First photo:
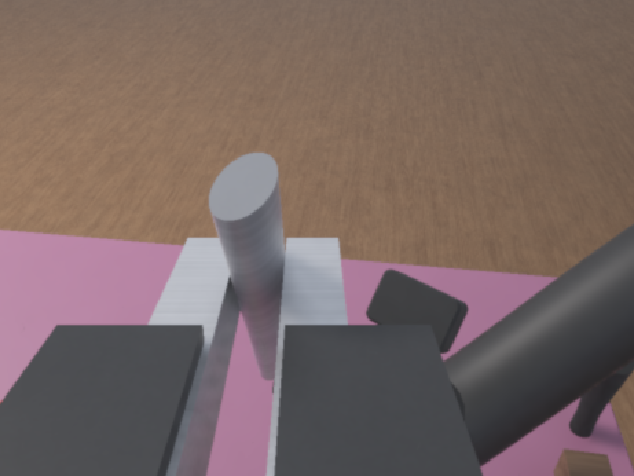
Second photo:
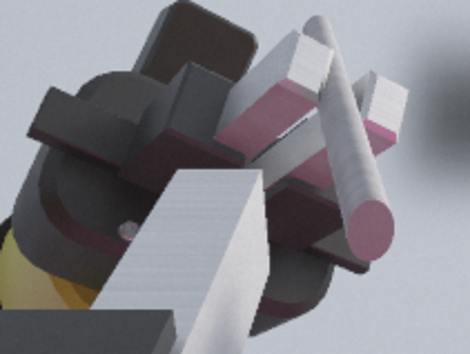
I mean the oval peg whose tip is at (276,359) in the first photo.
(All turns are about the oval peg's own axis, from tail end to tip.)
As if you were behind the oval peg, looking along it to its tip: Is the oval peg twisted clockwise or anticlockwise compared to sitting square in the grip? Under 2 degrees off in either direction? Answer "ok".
clockwise

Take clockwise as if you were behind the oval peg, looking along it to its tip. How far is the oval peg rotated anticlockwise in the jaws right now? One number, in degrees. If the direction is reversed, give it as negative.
-31

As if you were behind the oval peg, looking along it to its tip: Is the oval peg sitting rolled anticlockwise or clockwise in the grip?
clockwise

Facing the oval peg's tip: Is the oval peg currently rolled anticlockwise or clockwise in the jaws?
anticlockwise
